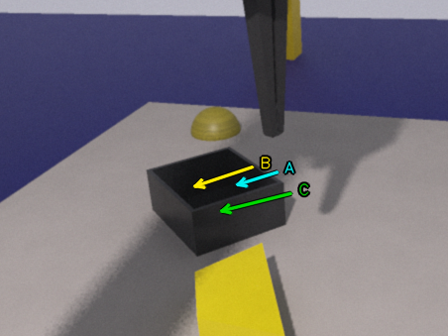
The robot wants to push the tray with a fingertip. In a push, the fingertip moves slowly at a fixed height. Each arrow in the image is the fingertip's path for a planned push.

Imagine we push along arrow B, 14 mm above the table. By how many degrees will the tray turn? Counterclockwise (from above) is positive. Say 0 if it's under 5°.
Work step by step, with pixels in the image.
The push goes from (252, 167) to (195, 186).
In the image, it goes mostly left.
The center of mass is at (215, 201).
The push's line passes above the center of mass.
Pushing left, above the center of mass, turns it counterclockwise.
Answer: 30
